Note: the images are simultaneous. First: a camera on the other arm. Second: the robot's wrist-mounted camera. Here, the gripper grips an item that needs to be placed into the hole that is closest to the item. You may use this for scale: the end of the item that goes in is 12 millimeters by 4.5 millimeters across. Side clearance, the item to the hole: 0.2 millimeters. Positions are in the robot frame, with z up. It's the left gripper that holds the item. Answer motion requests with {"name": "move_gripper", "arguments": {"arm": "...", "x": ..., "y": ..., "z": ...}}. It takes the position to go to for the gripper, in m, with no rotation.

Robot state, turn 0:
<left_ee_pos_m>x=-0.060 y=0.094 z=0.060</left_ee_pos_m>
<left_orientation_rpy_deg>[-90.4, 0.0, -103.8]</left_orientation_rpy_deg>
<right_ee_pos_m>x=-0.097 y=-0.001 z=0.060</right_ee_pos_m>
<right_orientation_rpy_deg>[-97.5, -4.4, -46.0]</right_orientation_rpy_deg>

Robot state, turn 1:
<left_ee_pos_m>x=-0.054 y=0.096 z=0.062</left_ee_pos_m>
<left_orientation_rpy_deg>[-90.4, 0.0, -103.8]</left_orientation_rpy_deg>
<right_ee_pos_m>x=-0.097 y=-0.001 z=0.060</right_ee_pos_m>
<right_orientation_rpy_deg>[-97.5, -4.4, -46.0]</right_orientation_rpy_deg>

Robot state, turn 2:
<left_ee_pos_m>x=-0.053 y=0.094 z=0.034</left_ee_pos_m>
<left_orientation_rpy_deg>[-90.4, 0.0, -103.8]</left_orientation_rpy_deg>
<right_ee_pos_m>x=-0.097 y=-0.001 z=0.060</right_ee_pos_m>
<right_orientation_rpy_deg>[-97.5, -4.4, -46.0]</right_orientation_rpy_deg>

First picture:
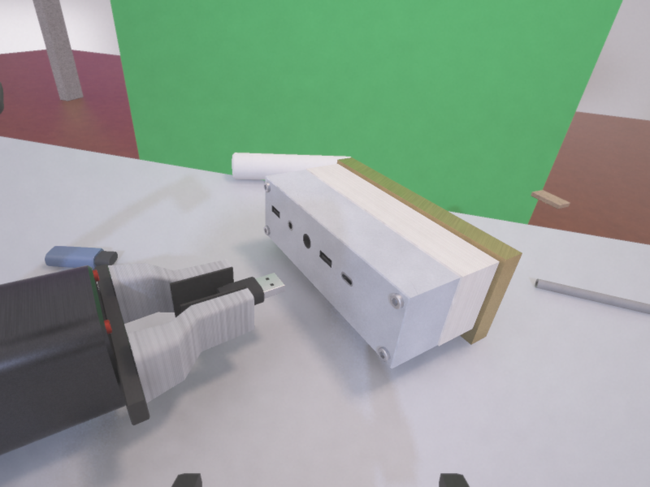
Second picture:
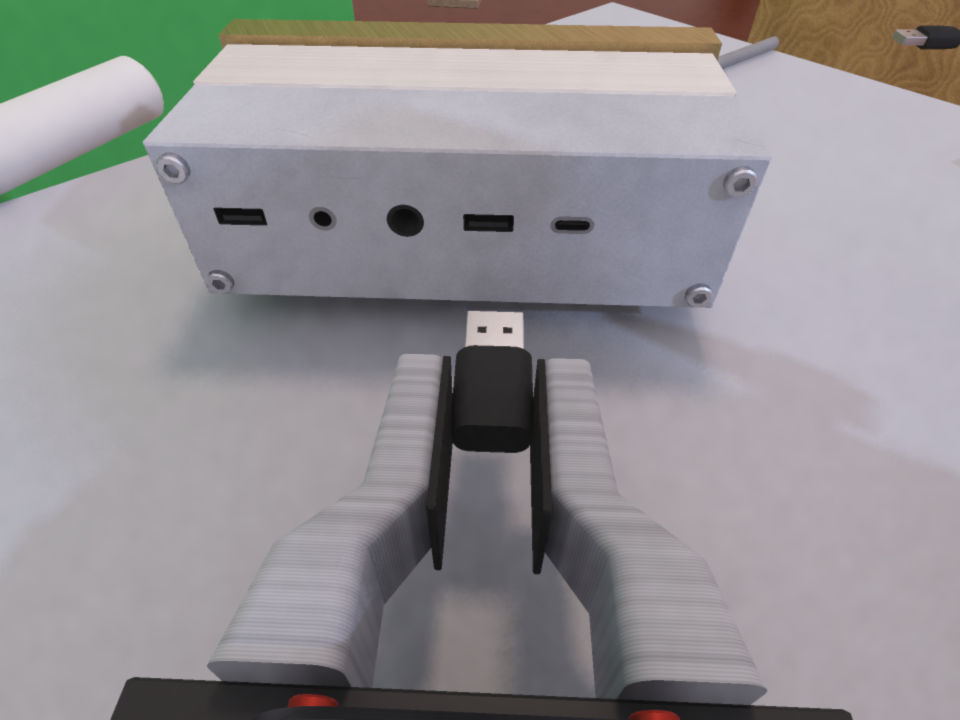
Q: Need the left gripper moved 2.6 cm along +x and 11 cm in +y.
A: {"name": "move_gripper", "arguments": {"arm": "left", "x": -0.027, "y": 0.204, "z": 0.034}}
